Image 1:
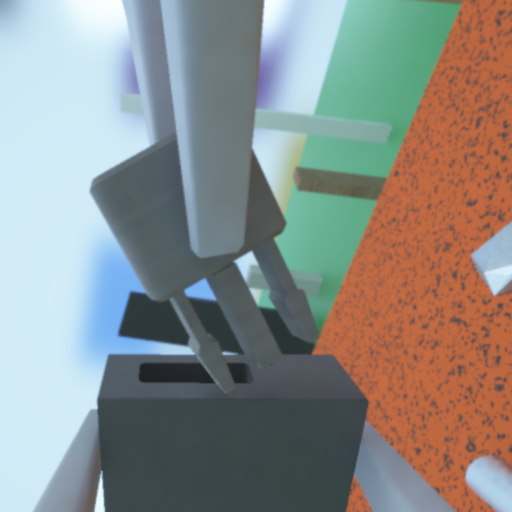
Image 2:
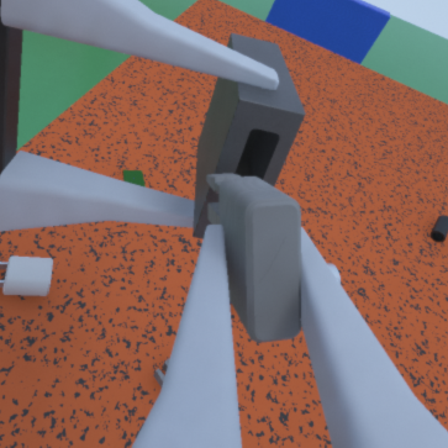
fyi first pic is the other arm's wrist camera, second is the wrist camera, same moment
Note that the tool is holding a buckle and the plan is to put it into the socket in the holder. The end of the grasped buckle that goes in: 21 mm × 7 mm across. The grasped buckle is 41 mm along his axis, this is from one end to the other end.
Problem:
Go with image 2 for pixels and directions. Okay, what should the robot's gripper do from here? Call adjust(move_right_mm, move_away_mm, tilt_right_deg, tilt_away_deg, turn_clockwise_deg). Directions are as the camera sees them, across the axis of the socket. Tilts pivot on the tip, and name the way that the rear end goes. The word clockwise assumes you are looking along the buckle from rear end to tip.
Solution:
adjust(9.4, -9.2, -15, 25, 14)
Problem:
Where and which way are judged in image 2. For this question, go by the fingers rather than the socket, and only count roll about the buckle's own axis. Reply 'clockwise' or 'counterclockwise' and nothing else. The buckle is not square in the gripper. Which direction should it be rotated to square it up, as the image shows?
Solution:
clockwise
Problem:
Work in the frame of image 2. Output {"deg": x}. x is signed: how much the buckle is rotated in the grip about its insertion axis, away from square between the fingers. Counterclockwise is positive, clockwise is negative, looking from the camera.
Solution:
{"deg": 2}
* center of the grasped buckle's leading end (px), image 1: (265, 359)
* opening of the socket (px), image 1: (195, 372)
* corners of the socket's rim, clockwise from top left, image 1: (140, 362), (247, 362), (255, 383), (137, 382)
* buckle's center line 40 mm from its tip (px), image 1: (158, 149)
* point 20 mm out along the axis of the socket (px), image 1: (198, 274)
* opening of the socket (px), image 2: (253, 165)
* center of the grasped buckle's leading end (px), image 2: (220, 209)
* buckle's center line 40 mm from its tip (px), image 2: (275, 271)
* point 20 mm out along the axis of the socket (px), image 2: (260, 218)
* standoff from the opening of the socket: 6.0 mm
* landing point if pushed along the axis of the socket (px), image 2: (220, 194)
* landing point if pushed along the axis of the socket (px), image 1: (262, 388)
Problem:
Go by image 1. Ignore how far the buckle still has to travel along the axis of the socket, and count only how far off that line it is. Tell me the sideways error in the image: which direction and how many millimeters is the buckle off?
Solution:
Right, 12.7 mm
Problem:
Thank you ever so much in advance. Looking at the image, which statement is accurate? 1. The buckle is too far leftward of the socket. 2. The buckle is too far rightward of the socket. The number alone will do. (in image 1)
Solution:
2
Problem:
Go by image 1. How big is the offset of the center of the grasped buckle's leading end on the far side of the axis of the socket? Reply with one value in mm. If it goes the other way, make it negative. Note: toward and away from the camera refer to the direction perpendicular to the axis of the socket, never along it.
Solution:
-3.6
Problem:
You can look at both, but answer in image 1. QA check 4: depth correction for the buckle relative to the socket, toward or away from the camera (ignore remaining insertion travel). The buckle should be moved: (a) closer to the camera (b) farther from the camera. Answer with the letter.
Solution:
b
